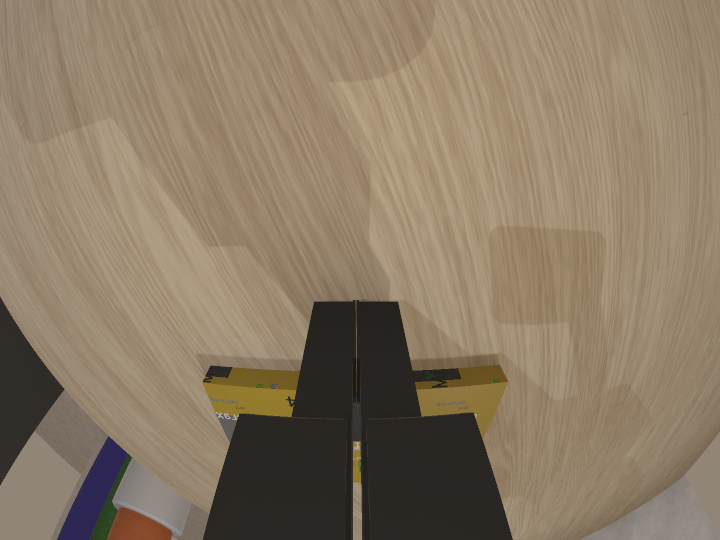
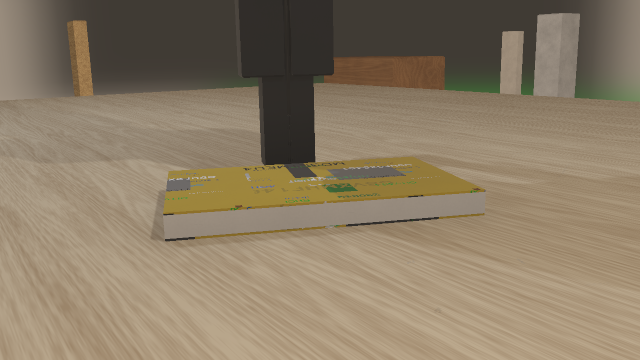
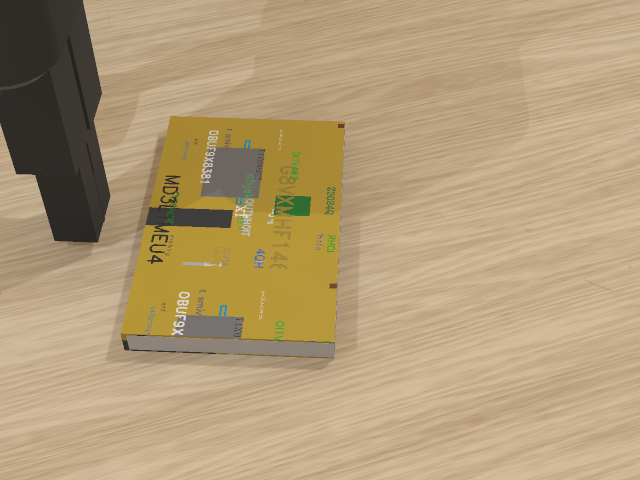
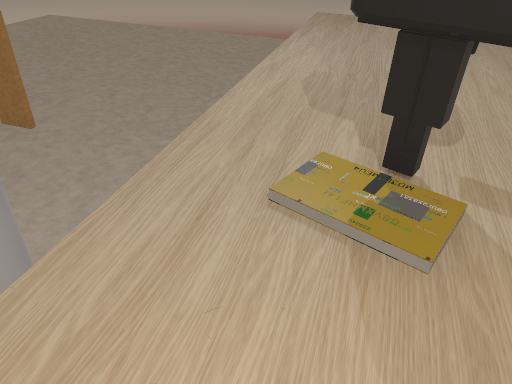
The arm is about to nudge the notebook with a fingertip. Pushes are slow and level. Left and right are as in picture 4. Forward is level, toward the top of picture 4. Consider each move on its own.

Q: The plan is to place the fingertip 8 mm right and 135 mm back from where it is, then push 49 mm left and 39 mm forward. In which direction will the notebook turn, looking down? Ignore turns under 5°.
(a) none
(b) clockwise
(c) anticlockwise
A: b

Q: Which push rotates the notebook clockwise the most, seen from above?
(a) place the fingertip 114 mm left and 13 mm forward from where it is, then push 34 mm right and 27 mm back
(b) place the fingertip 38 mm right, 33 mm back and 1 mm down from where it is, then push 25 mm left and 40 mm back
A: (b)

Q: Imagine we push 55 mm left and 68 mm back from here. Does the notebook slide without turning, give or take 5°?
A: Yes

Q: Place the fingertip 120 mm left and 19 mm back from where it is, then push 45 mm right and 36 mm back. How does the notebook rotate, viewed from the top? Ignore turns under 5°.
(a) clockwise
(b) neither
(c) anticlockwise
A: c

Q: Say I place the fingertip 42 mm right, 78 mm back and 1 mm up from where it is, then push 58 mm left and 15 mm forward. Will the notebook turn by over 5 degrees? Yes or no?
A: No

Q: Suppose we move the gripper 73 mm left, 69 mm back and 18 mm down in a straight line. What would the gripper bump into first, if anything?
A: The notebook

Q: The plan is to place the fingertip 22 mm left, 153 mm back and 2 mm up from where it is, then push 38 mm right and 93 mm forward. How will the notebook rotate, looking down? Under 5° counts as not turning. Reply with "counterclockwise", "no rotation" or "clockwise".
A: counterclockwise

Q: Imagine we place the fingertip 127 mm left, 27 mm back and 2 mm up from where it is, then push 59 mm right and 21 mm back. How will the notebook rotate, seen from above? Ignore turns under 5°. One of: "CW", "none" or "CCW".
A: none

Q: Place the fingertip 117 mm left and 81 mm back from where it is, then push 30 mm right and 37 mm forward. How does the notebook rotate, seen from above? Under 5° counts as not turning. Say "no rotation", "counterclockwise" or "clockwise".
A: clockwise

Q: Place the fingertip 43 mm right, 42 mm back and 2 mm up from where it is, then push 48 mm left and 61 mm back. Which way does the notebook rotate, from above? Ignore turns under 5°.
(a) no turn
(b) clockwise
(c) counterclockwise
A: b

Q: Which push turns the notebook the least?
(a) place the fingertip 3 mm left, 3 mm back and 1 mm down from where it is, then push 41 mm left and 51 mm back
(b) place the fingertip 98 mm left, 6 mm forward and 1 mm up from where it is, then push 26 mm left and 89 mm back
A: (a)

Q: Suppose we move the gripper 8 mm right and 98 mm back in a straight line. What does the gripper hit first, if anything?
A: The notebook

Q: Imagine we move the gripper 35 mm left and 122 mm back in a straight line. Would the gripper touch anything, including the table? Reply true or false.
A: true
